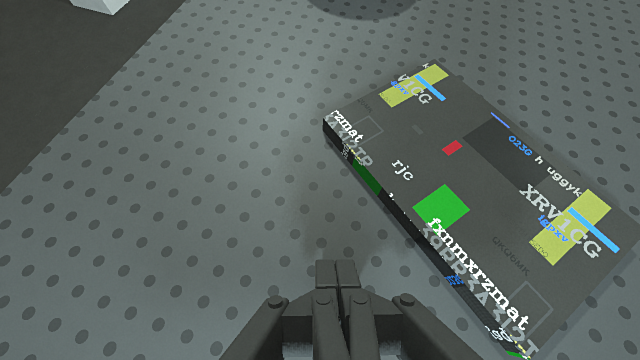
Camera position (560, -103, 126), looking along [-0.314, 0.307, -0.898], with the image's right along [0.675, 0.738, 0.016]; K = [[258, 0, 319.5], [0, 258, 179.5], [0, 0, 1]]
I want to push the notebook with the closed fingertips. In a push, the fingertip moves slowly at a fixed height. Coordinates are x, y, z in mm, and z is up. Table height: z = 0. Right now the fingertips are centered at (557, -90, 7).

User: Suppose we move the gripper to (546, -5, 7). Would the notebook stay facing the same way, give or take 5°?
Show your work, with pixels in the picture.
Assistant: The push goes from (334, 277) to (431, 150).
In the picture, it goes mostly up.
The center of mass is at (463, 173).
The push's line passes left of the center of mass.
Pushing up, left of the center of mass, turns it clockwise.
Answer: No.

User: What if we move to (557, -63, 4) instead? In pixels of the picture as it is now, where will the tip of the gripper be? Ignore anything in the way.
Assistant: (374, 236)

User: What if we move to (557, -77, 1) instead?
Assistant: (353, 259)
